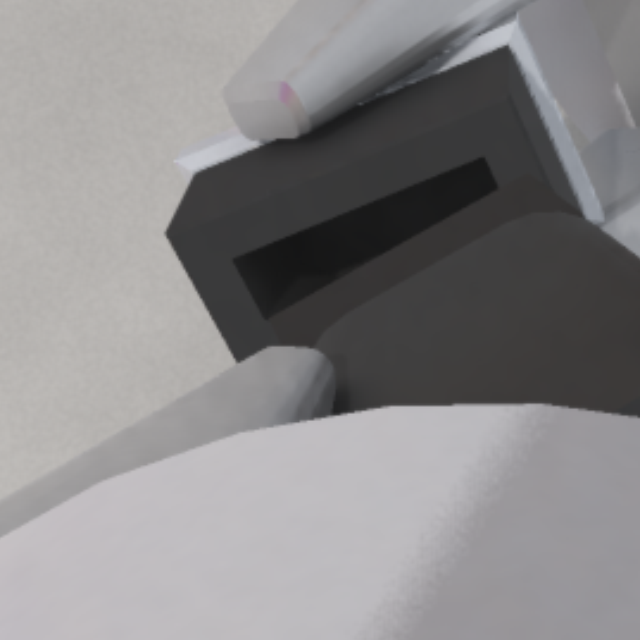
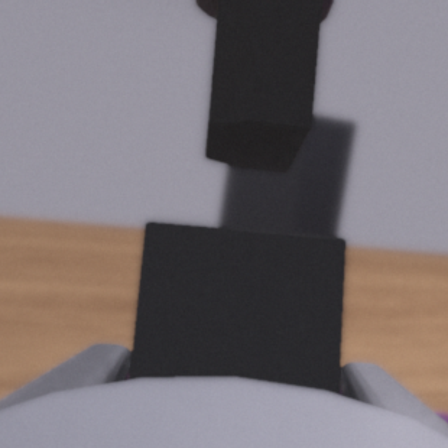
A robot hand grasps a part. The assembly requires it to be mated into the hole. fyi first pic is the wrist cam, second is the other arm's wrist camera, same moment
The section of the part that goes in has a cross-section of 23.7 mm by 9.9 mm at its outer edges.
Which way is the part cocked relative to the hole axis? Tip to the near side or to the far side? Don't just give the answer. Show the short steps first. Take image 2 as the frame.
Tip at [252, 149]
10 mm back along its center line: [260, 56]
If it were straight, that would be at [258, 66]
The difference has a component of 13.0 px to the near side
At about 4.98 px/mm, that's 13.0 / 4.98 = 2.6 mm
Its rear end leans asin(2.6 / 10) = 15° that way, so its tip points to the far side
Final answer: far side
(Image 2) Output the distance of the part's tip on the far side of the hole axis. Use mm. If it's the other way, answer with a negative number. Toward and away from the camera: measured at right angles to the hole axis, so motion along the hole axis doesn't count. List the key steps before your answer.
Image 2: tip at [252, 149], hole at [242, 286]
Image 1: tip at [428, 295], hole at [382, 258]
Let g be the gap along the axis, d the offset away from image 2's camera, and s the offset to the right in image 2
s ≈ 0.0 mm
In image 2 it looks 14.6 mm out along the axis: 0.94 g - 0.34 d = 14.6
In image 1 it looks 4.1 mm across the axis (right is positive): -0.83 d - 0.56 s = 4.1
Solving: g = 13.7 mm, d = -4.9 mm
Final answer: -4.9
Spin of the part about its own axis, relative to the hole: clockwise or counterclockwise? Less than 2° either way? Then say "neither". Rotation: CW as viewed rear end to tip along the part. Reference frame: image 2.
counterclockwise
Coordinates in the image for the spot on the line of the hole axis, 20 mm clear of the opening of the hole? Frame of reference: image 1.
[368, 347]
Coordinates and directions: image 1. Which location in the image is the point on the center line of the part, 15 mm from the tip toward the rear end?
[469, 346]
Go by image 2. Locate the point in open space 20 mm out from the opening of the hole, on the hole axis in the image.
[255, 119]
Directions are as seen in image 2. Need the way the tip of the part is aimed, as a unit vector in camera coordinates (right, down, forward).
[-0.08, 1.00, -0.02]
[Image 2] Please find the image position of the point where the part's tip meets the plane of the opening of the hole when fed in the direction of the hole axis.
[243, 270]
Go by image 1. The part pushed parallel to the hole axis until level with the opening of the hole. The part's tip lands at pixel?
[434, 238]
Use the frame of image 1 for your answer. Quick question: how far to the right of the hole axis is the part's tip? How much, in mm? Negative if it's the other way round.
4.2
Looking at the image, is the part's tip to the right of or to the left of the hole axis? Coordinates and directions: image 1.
right
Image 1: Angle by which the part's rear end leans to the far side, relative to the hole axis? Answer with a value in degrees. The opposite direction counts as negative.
-9
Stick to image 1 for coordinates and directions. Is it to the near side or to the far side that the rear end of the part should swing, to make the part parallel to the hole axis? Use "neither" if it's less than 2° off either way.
far side
